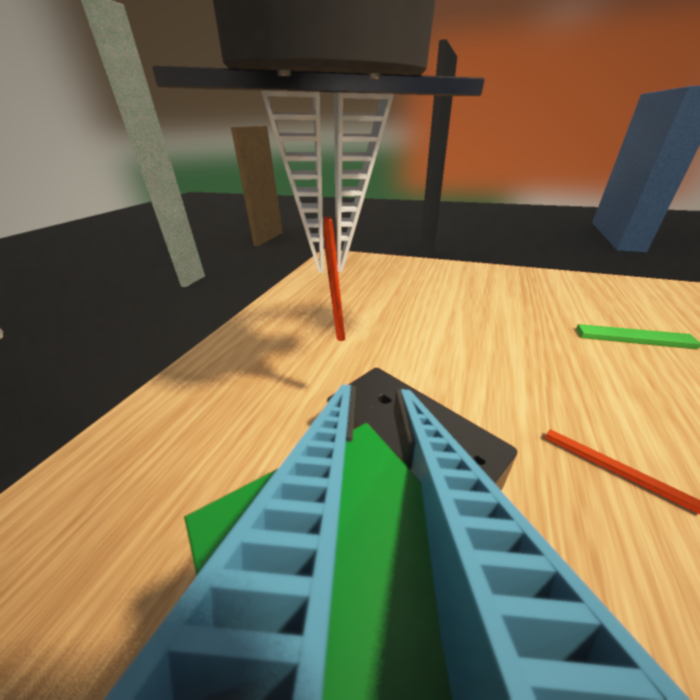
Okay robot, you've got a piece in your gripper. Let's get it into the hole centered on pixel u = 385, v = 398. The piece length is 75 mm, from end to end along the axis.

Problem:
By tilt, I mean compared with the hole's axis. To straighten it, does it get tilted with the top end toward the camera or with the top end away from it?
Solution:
Top away
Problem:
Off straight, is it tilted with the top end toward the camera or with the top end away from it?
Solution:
Top toward
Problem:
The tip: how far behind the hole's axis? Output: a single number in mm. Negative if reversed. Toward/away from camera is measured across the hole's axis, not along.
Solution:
27
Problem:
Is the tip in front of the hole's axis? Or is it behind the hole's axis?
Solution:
behind
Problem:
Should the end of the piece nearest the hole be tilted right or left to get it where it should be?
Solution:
left
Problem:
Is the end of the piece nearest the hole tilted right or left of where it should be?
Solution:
right
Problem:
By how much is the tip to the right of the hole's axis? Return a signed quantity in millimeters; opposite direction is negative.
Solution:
-27
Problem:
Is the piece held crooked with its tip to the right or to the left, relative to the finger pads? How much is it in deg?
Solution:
6 degrees right
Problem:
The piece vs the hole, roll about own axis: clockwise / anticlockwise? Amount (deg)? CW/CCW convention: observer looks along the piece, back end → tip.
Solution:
Can't tell exactly from this view: probably between 48 degrees clockwise and 19 degrees clockwise. I'd look again from closer, or from another side.
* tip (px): [341, 338]
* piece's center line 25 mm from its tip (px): [337, 304]
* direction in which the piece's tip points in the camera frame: [0.08, 0.79, 0.61]
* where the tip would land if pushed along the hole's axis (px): [343, 371]
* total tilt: 4 degrees
